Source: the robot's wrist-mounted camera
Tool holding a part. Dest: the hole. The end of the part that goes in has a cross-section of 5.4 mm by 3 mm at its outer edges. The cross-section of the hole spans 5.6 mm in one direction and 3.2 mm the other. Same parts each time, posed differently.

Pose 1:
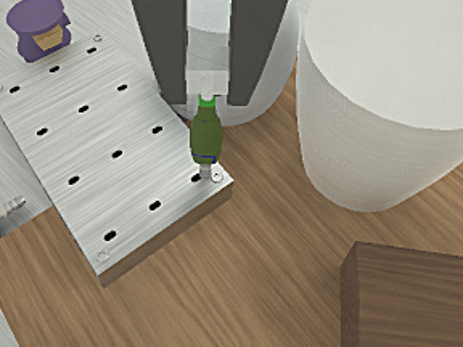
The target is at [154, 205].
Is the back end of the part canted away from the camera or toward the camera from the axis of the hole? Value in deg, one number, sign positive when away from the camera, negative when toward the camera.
0
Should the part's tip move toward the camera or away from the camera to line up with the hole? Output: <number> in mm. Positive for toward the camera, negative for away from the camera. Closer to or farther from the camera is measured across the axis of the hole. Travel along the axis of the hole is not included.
12.0
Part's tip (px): [205, 177]
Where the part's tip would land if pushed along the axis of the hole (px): [205, 177]
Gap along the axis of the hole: 0.1 mm

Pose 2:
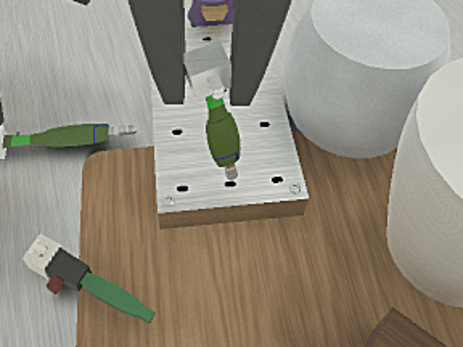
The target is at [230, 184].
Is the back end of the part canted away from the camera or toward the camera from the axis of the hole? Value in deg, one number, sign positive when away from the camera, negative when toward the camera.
-2
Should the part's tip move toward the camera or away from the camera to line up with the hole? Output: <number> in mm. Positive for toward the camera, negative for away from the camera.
-3.6
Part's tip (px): [232, 178]
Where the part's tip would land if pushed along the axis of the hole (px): [231, 191]
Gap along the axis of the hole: 12.2 mm

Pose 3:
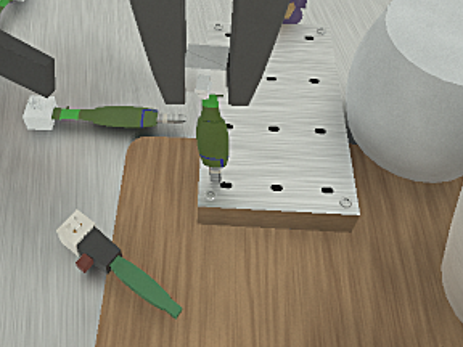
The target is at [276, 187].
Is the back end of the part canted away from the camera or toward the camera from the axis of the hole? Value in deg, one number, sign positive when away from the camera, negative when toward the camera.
-1
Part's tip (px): [215, 181]
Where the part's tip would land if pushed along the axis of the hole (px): [215, 181]
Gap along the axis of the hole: 0.3 mm

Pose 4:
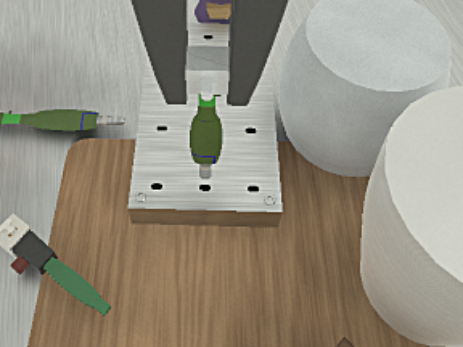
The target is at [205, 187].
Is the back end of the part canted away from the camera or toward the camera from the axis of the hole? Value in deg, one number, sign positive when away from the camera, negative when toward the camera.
0
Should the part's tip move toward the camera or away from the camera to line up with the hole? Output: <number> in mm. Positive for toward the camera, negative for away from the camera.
0.0
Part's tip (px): [205, 177]
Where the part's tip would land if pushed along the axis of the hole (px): [205, 187]
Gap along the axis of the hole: 9.8 mm

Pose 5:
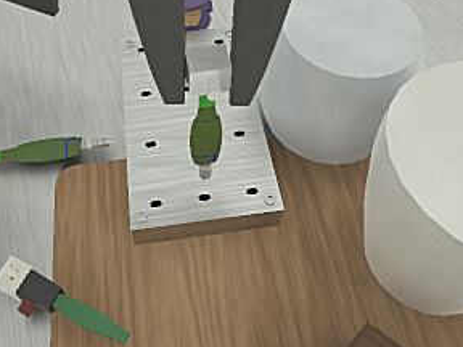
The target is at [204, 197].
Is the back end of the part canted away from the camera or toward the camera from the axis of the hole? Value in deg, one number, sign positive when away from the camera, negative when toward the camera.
0
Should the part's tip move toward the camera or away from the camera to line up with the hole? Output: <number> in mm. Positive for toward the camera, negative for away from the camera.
4.0
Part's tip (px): [205, 177]
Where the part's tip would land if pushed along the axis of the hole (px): [205, 189]
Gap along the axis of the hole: 11.7 mm

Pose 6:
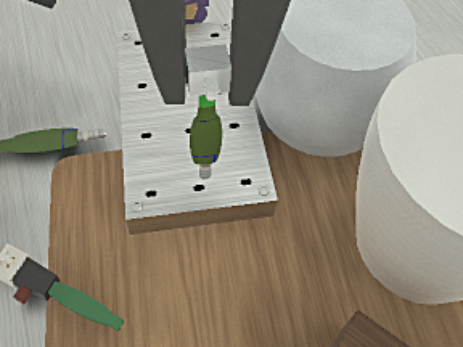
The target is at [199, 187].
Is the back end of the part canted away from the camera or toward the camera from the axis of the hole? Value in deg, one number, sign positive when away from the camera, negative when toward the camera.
0
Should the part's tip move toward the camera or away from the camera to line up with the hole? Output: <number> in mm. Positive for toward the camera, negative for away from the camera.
-0.8
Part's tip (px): [205, 177]
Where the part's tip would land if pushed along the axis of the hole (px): [204, 189]
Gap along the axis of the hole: 11.6 mm

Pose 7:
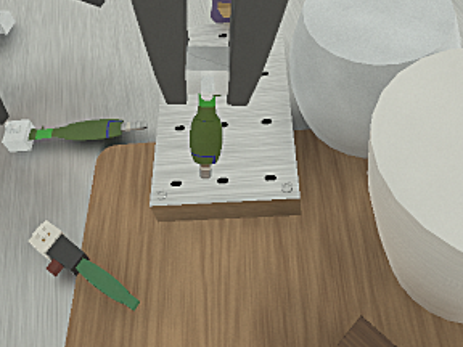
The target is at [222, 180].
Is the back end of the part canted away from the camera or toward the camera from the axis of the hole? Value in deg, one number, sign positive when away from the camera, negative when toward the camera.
-4
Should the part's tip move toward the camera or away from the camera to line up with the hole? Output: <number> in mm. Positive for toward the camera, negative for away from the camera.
-3.3
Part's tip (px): [205, 177]
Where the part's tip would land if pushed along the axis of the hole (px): [209, 191]
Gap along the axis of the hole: 13.0 mm
